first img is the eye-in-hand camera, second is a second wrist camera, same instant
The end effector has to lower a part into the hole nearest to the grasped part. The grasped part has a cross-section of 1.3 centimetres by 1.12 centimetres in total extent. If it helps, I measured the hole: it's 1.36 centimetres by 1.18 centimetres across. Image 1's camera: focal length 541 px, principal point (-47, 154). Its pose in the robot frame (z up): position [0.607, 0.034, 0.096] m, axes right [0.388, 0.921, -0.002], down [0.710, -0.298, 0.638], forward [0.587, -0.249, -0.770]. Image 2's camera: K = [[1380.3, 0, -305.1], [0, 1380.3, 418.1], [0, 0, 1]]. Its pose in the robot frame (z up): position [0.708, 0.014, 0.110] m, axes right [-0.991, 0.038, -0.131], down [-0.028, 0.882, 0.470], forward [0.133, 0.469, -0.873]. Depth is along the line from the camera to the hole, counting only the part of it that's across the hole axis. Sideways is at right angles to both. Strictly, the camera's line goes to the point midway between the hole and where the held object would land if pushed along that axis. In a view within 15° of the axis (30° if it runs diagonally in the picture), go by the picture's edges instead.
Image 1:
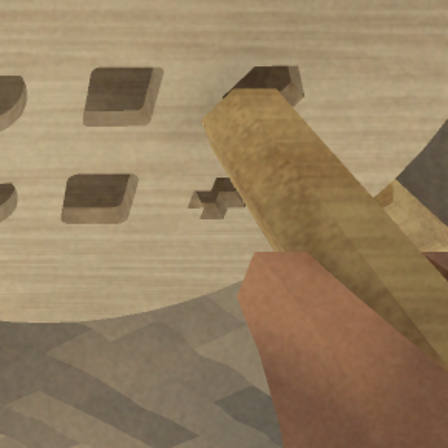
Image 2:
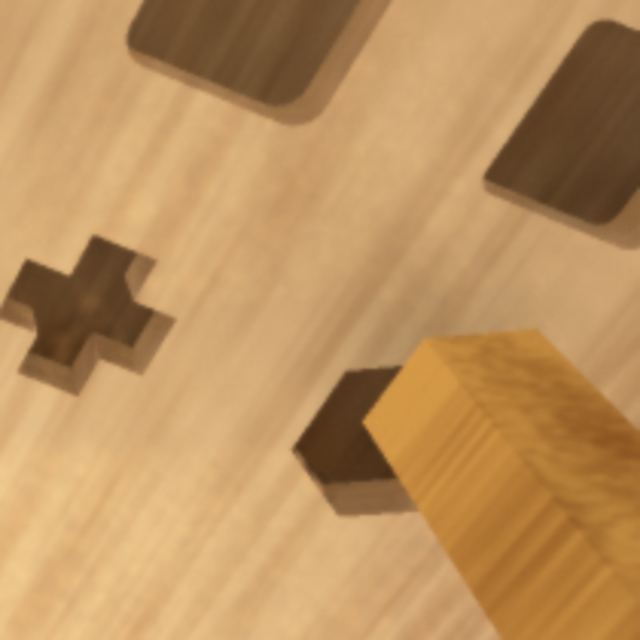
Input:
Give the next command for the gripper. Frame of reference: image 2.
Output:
Move the part 4.8 mm to the left and 3.0 mm away from the viewer. Then guide it straight in.
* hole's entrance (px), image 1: (263, 97)
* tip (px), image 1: (242, 119)
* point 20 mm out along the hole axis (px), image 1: (327, 178)
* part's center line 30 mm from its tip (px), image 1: (353, 271)
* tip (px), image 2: (471, 413)
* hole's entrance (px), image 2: (394, 441)
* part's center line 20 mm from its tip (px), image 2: (618, 599)
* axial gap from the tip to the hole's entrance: 5.8 mm
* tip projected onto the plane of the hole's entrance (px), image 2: (439, 372)
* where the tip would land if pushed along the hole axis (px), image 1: (228, 99)
